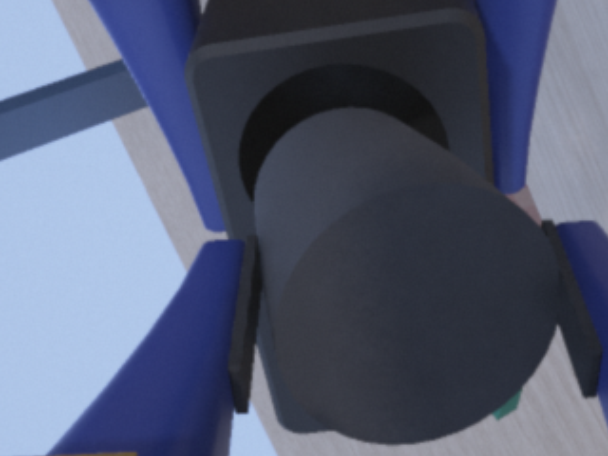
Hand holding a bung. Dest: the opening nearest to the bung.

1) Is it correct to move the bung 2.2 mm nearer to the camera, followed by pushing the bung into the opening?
No. Tilt the bung's rear end 12.4 degrees to the left and 9.0 degrees further from the camera, pivoting on its leading end. Then make that move, and slide it straight in.
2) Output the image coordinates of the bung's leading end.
(346, 197)
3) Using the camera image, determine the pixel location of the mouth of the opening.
(343, 163)
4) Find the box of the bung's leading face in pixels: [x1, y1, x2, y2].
[254, 108, 434, 280]
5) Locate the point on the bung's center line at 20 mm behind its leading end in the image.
(383, 258)
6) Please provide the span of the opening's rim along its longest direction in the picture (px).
211
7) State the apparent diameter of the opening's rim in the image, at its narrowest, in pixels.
185
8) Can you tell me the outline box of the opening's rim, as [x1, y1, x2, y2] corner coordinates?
[238, 63, 449, 249]
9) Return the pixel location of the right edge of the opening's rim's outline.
(449, 160)
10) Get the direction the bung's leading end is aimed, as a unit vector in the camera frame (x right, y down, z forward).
[-0.21, -0.43, 0.88]
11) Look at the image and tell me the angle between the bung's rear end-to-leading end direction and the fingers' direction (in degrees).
14.8
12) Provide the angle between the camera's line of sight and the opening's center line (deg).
29.1
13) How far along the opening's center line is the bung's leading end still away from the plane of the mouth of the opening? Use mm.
6.1 mm
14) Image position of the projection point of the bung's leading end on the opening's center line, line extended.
(344, 184)
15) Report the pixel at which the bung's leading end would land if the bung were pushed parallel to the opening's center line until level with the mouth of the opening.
(345, 176)
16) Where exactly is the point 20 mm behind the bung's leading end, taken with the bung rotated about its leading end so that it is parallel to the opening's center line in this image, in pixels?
(348, 283)
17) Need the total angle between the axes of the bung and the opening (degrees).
15.3
